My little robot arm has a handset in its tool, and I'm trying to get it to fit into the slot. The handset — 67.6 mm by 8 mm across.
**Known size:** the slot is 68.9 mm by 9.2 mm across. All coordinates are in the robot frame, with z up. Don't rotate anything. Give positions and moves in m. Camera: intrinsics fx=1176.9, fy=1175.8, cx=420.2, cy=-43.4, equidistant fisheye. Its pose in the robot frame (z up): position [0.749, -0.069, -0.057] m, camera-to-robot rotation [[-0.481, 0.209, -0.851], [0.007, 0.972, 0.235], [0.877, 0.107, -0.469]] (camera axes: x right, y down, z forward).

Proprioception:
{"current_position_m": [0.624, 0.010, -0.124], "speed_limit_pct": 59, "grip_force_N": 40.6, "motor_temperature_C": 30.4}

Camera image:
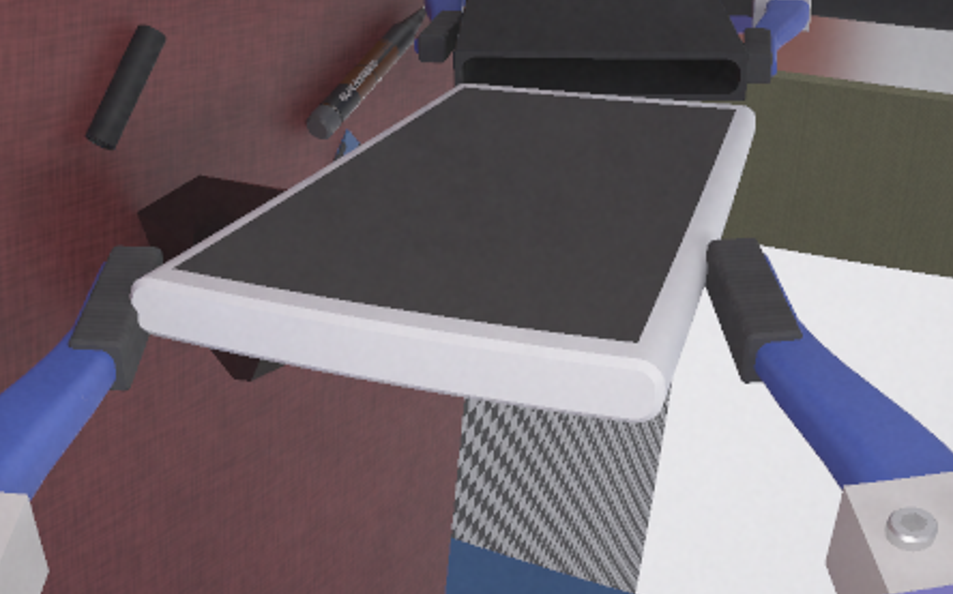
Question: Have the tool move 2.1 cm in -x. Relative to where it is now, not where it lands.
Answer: [-0.021, 0.000, 0.000]

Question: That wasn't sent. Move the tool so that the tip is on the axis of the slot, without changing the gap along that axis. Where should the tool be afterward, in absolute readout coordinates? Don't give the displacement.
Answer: [0.623, 0.013, -0.123]
